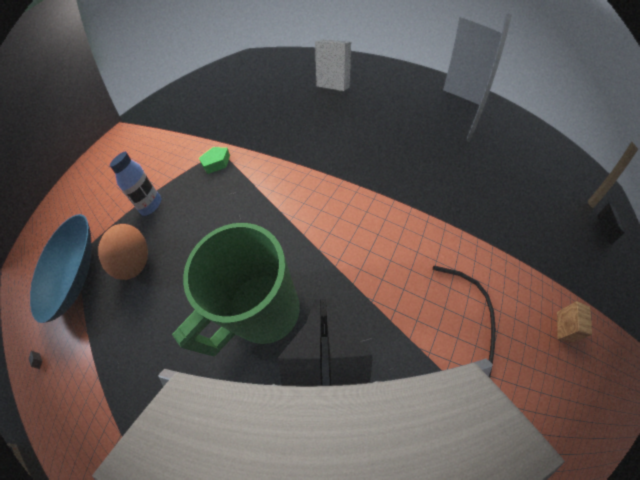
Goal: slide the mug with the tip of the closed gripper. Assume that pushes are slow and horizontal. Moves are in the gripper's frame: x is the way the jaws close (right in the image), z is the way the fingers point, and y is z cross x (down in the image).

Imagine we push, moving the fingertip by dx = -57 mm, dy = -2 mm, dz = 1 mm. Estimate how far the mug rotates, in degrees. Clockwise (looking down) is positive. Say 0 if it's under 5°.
7
